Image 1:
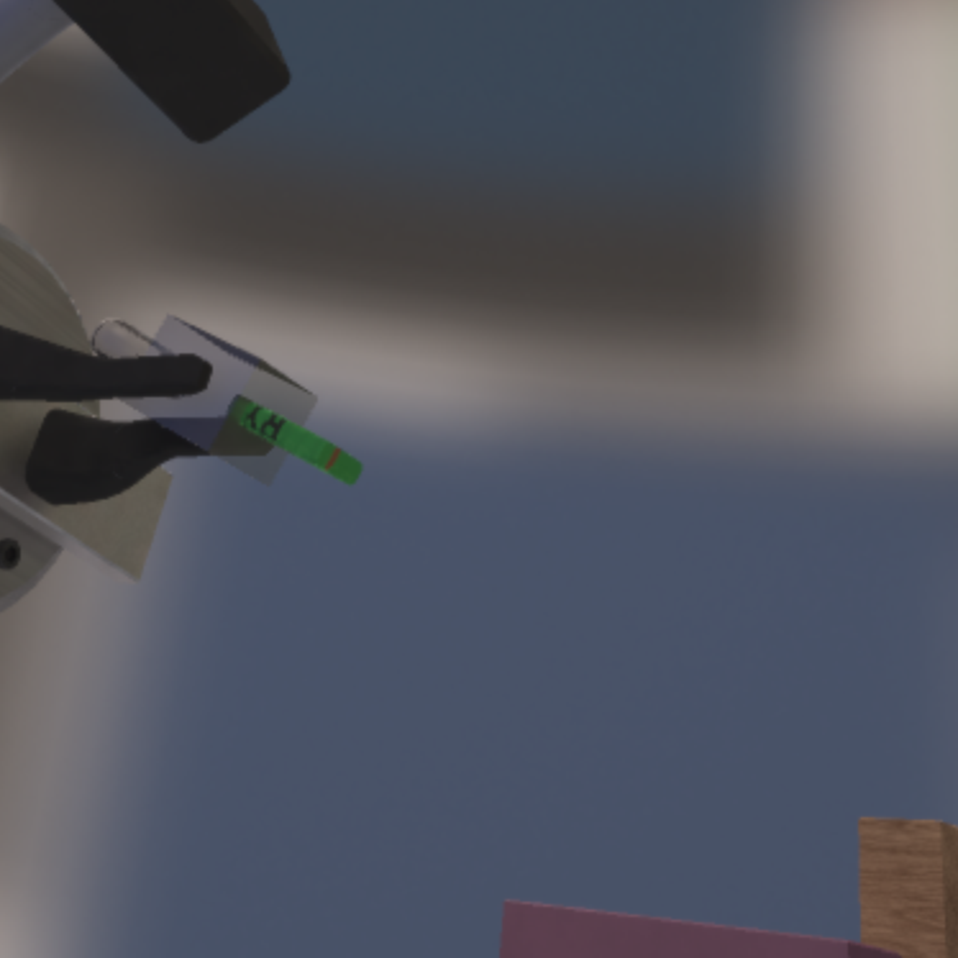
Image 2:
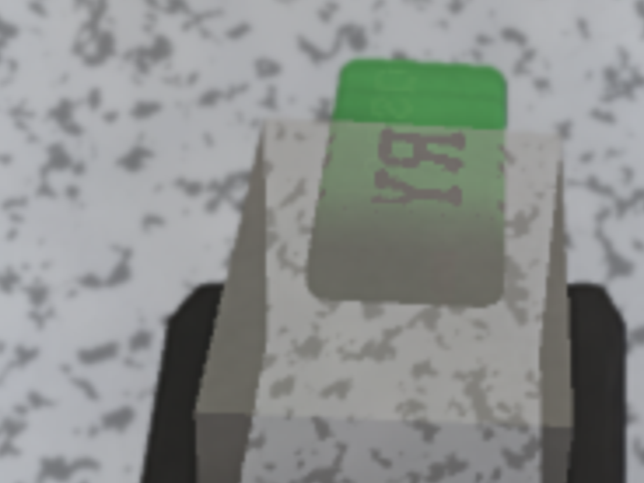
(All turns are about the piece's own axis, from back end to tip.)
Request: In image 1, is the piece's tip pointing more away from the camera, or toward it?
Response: toward

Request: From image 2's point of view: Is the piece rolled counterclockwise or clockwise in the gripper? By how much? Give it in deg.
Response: 6° clockwise

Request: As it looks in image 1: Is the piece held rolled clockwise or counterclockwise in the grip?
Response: counterclockwise
